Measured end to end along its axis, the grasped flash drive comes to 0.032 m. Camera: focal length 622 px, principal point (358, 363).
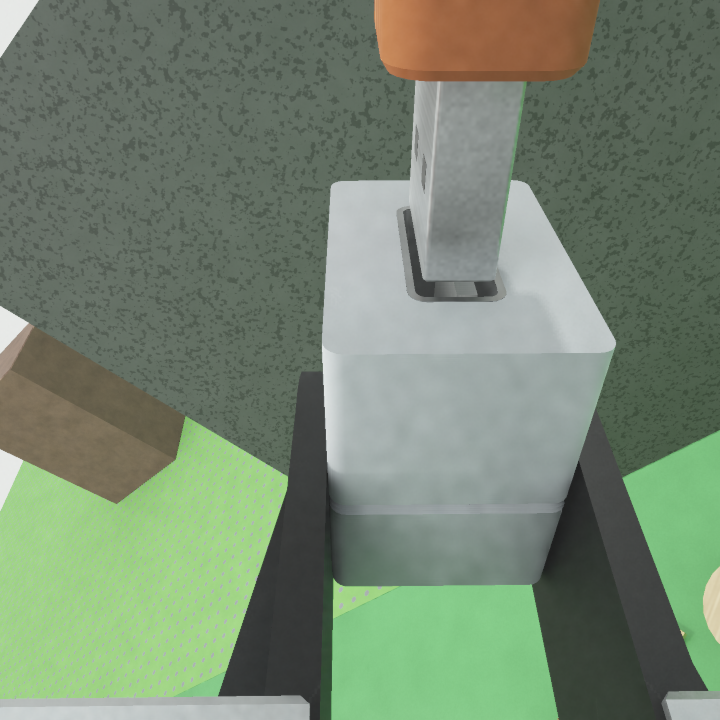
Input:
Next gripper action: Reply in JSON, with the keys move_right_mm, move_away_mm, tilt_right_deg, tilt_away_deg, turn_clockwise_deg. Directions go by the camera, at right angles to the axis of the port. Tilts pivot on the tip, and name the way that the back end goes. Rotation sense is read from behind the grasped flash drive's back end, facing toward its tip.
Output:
{"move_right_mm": 0.0, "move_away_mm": 0.2, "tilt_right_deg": 0, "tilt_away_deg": 0, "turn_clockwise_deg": 0}
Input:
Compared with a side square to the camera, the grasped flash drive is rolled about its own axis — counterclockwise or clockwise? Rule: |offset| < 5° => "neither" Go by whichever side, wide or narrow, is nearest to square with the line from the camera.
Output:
counterclockwise
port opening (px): (445, 248)
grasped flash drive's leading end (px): (447, 238)
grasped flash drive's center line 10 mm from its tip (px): (462, 85)
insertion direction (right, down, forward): [0.00, 0.78, 0.62]
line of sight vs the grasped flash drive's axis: 63°
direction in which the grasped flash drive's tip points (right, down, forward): [0.00, 0.78, 0.62]
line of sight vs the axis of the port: 62°
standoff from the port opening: 0.9 mm
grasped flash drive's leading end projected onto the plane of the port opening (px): (446, 249)
